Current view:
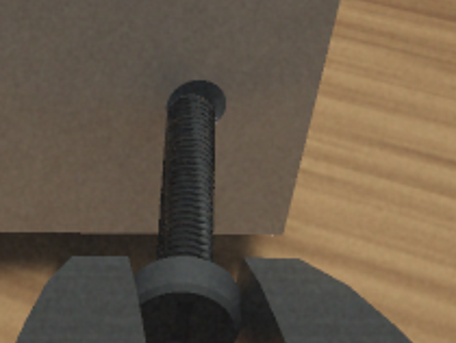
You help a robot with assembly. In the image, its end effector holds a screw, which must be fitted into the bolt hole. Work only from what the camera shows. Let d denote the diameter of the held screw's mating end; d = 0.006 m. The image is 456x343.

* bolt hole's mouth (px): (196, 106)
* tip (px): (191, 114)
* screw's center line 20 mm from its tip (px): (186, 219)
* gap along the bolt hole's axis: 2 mm
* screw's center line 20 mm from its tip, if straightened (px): (208, 218)
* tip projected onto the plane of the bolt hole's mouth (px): (189, 106)
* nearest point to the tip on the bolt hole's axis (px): (197, 114)
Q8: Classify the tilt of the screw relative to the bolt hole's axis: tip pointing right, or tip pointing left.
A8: right
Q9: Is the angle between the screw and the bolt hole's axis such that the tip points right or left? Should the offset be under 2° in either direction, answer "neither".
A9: right
